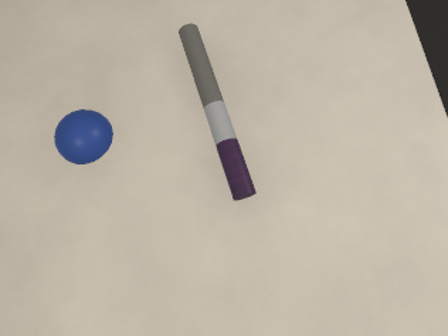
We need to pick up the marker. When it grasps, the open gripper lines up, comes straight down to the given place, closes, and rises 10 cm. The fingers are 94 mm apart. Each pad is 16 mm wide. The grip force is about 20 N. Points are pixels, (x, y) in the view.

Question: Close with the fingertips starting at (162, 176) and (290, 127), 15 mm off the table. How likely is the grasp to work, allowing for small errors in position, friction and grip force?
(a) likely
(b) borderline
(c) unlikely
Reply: c
